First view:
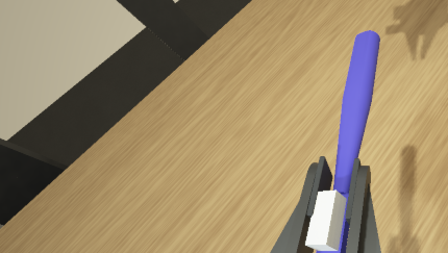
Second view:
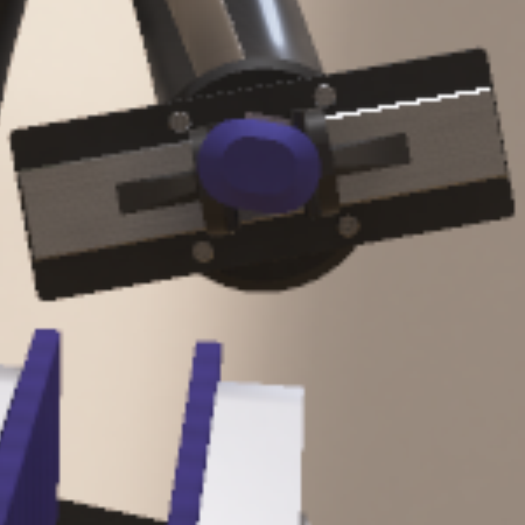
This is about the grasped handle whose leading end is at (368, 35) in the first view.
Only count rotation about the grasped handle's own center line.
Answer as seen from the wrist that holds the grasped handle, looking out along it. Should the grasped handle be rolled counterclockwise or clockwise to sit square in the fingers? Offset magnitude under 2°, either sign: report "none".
Clockwise

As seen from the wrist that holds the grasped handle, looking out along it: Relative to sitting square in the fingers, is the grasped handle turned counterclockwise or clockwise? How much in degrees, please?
Counterclockwise, 20°

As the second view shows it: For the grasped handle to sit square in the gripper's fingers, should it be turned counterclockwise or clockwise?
Counterclockwise
